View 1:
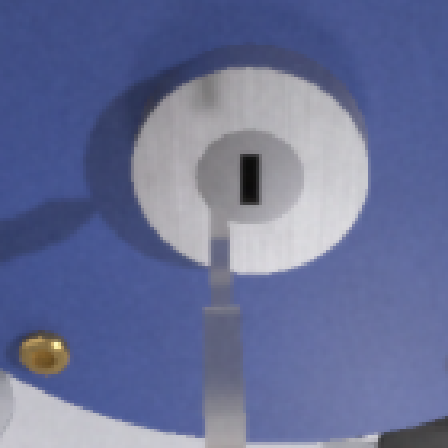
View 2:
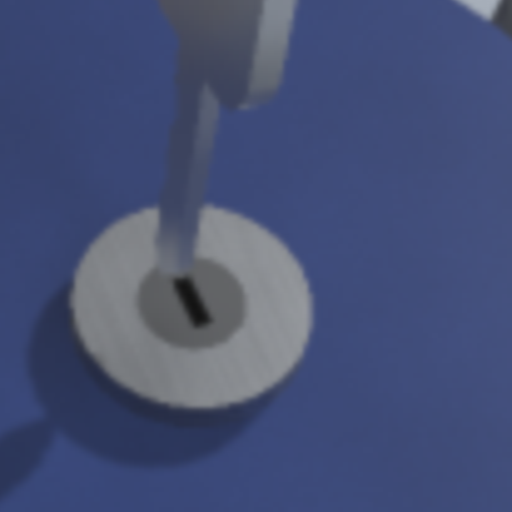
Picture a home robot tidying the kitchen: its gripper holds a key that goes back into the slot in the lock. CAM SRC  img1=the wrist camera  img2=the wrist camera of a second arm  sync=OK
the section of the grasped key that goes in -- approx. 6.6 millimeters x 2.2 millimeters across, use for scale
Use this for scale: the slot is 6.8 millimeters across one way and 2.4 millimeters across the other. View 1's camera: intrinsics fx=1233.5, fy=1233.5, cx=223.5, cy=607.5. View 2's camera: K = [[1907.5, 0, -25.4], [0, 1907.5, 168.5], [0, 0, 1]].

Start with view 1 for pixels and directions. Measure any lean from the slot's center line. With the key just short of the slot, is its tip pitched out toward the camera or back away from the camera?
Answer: Back away from the camera

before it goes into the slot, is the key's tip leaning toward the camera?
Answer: no

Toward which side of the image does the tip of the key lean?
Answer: Left

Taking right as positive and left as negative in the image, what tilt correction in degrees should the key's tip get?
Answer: 3°

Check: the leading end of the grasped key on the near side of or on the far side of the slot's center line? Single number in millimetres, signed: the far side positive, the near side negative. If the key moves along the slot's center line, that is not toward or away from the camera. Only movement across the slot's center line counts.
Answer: -0.6

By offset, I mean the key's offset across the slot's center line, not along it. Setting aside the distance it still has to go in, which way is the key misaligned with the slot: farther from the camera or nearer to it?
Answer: Nearer

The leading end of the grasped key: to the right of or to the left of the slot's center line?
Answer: left

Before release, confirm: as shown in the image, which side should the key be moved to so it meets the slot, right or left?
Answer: Right

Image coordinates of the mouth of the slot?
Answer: (250, 178)

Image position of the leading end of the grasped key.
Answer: (219, 212)

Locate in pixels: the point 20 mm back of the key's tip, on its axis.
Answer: (222, 315)

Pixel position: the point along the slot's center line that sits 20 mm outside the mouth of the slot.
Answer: (242, 293)

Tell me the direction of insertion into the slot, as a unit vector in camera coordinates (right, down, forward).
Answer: [0.05, -0.81, 0.58]

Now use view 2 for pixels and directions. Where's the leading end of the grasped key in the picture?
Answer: (168, 267)

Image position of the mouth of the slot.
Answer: (191, 302)

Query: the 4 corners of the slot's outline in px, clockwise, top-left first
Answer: (170, 281), (190, 275), (213, 323), (193, 329)

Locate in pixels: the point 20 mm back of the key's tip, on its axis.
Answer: (188, 140)

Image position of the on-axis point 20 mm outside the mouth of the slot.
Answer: (209, 201)

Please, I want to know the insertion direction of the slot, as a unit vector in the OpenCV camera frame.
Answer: [0.00, 0.59, 0.81]

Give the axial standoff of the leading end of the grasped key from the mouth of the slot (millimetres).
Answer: 7.6

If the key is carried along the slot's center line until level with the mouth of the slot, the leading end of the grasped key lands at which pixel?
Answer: (163, 303)

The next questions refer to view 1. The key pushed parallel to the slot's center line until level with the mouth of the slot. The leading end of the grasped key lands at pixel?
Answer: (222, 171)
